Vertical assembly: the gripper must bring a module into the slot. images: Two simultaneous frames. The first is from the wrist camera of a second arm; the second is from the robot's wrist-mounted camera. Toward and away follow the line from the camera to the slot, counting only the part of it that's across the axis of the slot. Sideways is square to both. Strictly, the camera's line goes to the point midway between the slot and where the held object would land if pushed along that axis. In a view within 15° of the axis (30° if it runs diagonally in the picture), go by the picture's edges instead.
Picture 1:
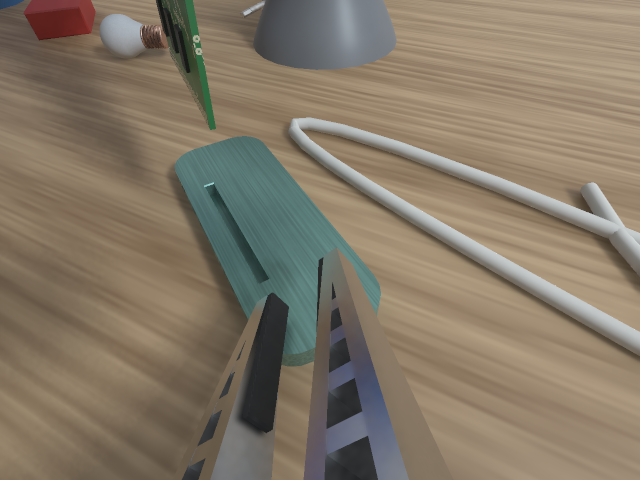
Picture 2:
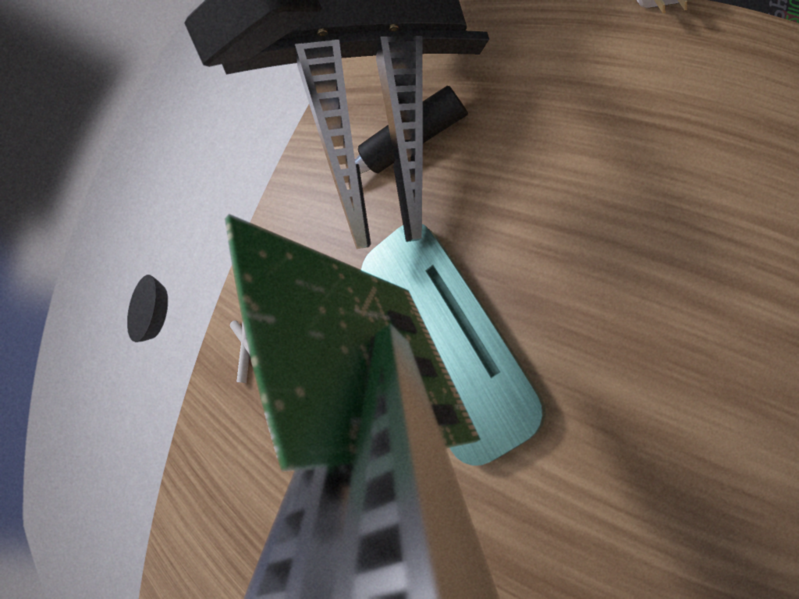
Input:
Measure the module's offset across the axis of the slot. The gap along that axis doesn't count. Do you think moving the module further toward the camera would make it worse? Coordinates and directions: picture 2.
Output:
Yes

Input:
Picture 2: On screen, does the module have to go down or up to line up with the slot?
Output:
Up

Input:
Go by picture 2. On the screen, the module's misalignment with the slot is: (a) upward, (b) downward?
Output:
(b) downward

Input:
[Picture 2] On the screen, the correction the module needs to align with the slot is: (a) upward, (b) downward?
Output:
(a) upward

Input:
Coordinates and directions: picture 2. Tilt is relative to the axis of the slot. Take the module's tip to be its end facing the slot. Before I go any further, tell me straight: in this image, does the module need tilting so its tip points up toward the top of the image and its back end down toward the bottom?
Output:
No

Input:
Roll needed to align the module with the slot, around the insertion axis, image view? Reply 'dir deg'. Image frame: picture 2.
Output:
ccw 3

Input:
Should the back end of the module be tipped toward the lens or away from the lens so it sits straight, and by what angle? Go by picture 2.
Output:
Toward the lens, 4°

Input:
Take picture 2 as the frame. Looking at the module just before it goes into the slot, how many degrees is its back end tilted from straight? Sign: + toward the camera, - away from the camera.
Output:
-4°
